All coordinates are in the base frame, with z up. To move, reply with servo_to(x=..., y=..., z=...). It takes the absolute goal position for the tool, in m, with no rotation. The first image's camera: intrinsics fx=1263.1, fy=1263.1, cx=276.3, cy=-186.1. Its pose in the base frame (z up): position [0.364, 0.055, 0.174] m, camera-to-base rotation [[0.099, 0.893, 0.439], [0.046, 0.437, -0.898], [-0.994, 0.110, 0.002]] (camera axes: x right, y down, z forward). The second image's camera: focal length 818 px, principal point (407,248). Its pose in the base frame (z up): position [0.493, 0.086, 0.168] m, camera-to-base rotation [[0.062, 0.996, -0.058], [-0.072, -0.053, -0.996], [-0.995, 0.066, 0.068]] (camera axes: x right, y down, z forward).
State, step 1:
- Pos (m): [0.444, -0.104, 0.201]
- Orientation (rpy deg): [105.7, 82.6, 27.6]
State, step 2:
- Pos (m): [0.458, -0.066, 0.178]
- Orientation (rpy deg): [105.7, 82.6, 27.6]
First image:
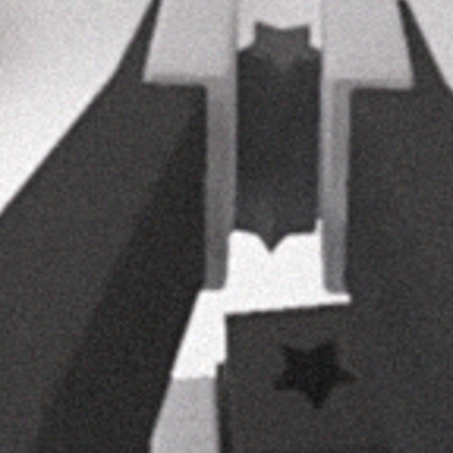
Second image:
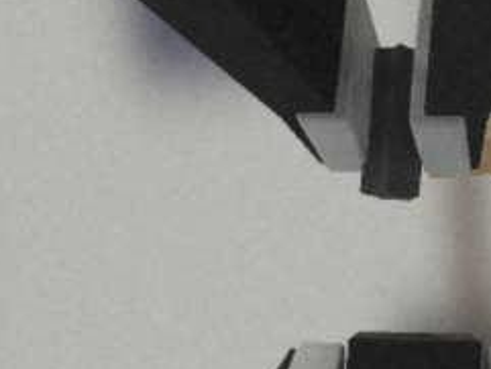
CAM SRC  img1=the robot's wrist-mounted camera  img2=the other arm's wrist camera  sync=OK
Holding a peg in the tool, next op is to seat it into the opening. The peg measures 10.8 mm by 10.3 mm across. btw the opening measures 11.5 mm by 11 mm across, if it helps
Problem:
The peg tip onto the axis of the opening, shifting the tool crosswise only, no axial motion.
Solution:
servo_to(x=0.458, y=-0.065, z=0.173)

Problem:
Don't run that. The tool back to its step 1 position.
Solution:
servo_to(x=0.444, y=-0.104, z=0.201)

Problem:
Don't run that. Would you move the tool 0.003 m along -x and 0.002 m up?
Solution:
servo_to(x=0.455, y=-0.066, z=0.180)
